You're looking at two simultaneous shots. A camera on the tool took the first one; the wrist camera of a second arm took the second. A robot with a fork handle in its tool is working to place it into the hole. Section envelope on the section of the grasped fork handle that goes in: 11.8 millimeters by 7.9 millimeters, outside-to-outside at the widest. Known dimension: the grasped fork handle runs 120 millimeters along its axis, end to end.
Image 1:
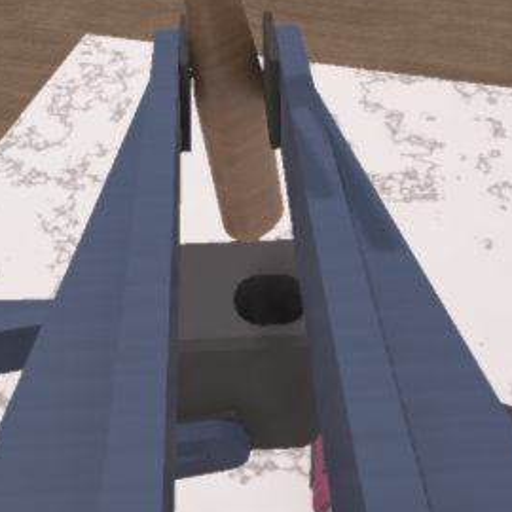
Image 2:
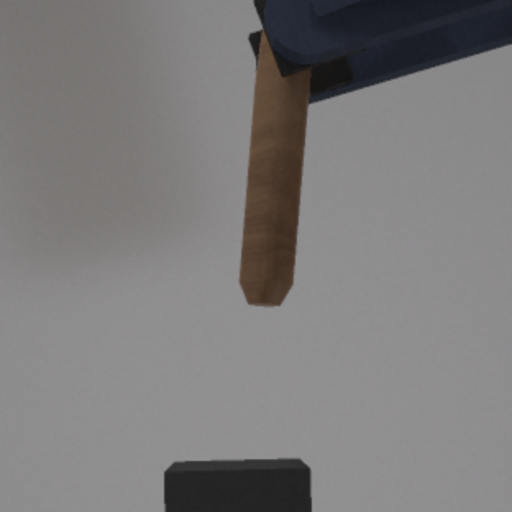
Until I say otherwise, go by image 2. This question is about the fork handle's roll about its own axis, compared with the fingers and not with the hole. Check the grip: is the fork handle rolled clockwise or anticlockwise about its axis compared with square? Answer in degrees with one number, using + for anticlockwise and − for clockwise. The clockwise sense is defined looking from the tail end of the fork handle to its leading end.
29
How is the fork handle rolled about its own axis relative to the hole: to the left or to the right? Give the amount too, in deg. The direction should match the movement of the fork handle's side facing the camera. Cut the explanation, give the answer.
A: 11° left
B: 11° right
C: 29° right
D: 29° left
C
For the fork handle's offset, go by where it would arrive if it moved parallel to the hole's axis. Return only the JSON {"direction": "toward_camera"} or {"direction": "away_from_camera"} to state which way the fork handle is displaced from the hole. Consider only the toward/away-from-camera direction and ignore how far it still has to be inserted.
{"direction": "toward_camera"}
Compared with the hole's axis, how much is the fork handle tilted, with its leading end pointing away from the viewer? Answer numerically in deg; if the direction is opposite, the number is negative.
6
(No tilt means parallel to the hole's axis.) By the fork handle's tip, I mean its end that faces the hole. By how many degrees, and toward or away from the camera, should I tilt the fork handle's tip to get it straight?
6 degrees, toward the camera.
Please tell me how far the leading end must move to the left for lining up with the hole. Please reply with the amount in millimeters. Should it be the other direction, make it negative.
4.1
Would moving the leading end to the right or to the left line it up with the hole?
Left
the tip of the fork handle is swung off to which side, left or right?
left
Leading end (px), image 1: (255, 226)
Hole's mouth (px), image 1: (270, 299)
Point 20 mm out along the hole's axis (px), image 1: (272, 238)
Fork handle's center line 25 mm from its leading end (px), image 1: (240, 148)
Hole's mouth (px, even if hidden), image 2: (246, 463)
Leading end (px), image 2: (264, 305)
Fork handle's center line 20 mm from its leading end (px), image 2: (272, 195)
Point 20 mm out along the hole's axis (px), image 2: (243, 356)
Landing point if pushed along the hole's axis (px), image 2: (268, 462)
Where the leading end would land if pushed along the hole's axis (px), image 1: (254, 317)
